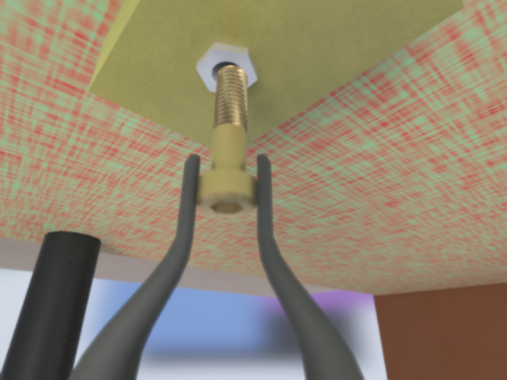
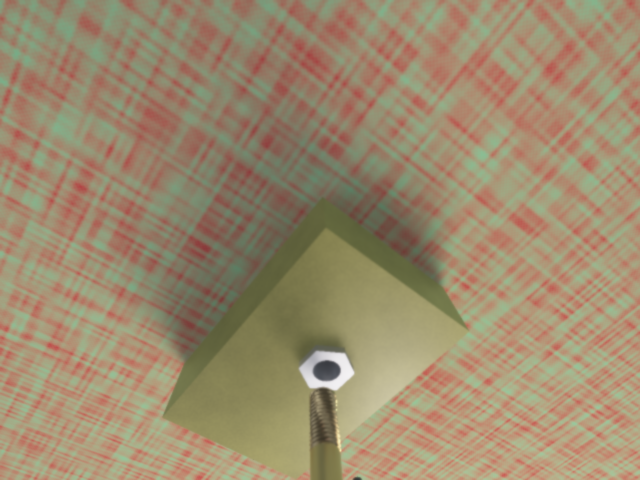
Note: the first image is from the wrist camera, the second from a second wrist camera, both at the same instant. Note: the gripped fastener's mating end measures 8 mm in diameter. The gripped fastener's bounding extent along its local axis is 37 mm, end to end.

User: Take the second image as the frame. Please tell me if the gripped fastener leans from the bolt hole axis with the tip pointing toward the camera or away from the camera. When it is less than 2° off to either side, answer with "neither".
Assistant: neither
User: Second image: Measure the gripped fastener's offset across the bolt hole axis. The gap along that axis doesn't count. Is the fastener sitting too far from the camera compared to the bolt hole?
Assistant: Yes
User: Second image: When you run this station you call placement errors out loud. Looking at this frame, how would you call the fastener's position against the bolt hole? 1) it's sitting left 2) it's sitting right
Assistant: 1
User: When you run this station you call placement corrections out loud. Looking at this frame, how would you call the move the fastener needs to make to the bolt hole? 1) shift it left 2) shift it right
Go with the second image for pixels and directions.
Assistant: 2
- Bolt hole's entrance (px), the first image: (227,74)
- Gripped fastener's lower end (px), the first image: (232,77)
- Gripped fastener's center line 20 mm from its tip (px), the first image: (229,141)
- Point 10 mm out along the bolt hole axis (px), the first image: (226,102)
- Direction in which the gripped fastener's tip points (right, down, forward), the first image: [0.00, -0.90, 0.44]
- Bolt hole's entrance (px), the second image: (326,371)
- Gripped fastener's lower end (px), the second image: (322,395)
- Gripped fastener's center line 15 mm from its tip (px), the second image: (324,441)
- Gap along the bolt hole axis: 5.4 mm
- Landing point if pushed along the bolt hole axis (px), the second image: (322,381)
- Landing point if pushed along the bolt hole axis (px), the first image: (232,62)
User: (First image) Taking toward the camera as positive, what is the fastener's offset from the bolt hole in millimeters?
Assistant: 4.3 mm
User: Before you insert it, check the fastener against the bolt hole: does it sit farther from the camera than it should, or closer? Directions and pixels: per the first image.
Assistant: Closer
